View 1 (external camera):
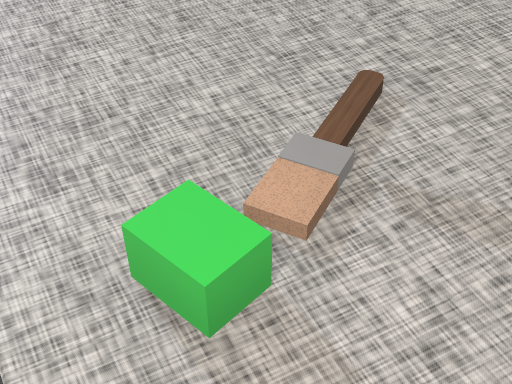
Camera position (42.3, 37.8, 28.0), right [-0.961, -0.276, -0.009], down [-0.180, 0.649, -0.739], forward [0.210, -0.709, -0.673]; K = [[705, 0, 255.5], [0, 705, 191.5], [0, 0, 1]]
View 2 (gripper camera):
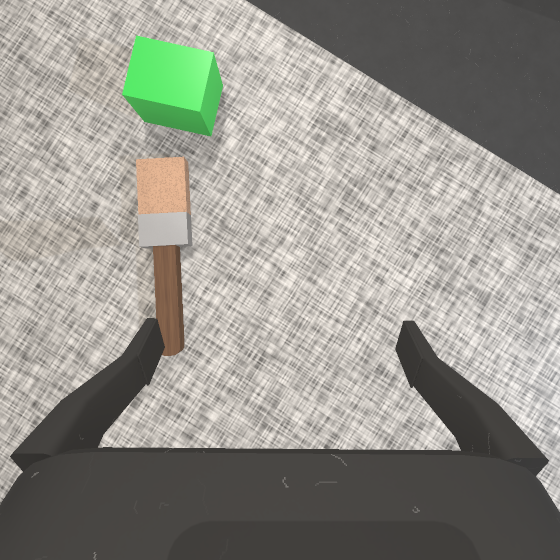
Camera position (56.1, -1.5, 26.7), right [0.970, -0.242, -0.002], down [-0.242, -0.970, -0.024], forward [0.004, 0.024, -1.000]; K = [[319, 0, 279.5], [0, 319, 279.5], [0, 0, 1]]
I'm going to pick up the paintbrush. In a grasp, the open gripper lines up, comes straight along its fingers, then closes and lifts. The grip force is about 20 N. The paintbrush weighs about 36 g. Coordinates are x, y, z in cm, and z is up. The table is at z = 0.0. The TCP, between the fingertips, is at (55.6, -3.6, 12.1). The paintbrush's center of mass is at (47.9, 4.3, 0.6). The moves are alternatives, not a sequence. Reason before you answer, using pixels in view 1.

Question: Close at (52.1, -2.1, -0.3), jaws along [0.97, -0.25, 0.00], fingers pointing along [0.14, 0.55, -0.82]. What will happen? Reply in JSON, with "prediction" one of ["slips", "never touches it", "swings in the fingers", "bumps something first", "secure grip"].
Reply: Open fingertips: (217, 74) and (351, 118)
Their height above the table: -0.3 cm
Way in: a finger hits the paintbrush at (369, 86).
Answer: {"prediction": "bumps something first"}

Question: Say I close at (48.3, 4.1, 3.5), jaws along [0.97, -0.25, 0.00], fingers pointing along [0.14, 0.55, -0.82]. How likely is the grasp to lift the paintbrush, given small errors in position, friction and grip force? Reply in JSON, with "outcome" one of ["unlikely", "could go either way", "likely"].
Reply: Open fingertips: (240, 85) and (404, 139)
Their height above the table: 3.5 cm
Way in: clear.
Between the pads: nothing. They close 2.1 cm short of it.
Answer: {"outcome": "unlikely"}

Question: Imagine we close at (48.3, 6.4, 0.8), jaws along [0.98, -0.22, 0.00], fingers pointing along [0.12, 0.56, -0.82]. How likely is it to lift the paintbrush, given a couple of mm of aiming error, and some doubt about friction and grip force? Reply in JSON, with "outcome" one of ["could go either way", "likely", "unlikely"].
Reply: Open fingertips: (229, 143) and (394, 198)
Their height above the table: 0.8 cm
Way in: clear.
The fingers overlap it by 1.2 cm from their tips.
Width at the pads: 3.8 cm
Once gripped, the pads press on it head-on.
Weight: about 36 g
Center of mass: (322, 152)
The pads can hold that.
Answer: {"outcome": "likely"}

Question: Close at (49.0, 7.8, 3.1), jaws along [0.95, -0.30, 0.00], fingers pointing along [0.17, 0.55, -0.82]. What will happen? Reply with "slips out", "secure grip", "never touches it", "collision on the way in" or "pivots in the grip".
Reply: Open fingertips: (213, 121) and (379, 188)
Their height above the table: 3.1 cm
Way in: clear.
Between the pads: nothing. They close 1.7 cm short of it.
Answer: never touches it
